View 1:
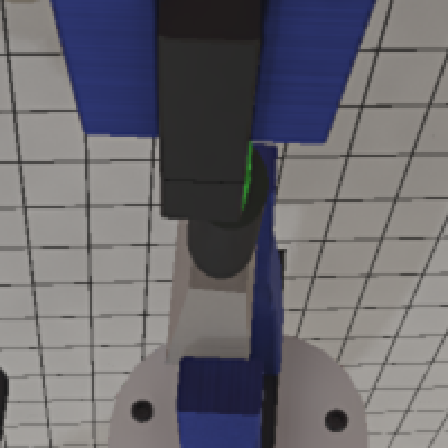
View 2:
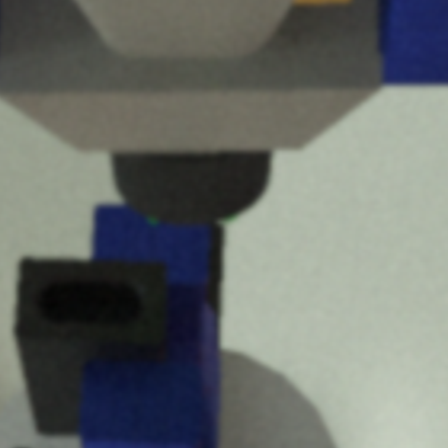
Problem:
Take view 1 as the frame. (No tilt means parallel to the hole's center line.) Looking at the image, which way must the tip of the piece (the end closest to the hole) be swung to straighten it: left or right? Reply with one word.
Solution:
left

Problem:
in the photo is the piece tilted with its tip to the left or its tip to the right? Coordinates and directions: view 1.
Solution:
right

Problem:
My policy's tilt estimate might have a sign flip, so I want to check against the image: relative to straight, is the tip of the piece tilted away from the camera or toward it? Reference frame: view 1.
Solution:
The tip is tilted away from the camera.

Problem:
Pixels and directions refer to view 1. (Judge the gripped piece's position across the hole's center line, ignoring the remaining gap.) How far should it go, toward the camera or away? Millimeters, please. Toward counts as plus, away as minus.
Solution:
+9 mm

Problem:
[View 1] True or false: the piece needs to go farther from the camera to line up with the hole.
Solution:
False

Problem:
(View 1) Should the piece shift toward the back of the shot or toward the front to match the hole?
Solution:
Toward the front

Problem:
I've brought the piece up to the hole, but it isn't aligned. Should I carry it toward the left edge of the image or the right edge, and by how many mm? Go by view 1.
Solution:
The left edge, 3 mm
